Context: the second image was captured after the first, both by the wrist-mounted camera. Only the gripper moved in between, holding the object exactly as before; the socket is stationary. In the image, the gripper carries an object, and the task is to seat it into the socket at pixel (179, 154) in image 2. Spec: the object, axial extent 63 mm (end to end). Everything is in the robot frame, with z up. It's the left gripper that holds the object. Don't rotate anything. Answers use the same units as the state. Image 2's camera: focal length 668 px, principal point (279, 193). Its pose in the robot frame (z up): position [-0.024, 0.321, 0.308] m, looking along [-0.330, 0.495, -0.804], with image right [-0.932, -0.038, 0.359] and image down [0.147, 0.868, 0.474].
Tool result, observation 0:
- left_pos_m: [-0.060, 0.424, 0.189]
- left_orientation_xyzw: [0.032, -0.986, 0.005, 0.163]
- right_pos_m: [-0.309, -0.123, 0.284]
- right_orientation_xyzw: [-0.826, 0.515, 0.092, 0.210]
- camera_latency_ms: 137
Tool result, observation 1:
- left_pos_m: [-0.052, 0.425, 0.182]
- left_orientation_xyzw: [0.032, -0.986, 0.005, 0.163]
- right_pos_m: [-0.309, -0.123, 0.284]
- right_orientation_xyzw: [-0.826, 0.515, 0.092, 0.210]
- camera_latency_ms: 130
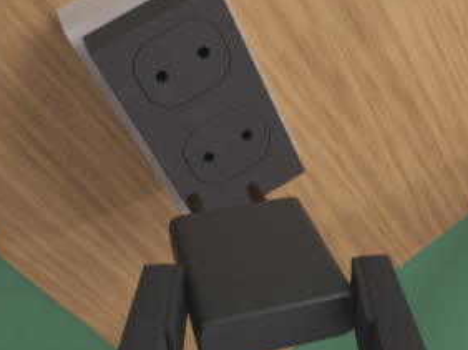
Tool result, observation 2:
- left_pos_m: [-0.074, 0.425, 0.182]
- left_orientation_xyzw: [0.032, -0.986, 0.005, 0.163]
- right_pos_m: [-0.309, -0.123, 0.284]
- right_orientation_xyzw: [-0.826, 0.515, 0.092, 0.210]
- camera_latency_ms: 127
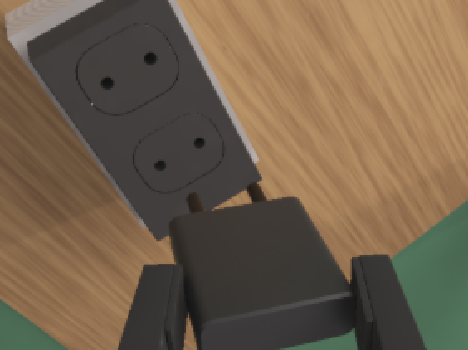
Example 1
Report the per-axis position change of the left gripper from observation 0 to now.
[-0.014, 0.001, -0.007]

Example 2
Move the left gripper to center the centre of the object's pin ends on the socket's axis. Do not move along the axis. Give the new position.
[-0.078, 0.449, 0.182]

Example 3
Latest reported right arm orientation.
[-0.826, 0.515, 0.092, 0.210]
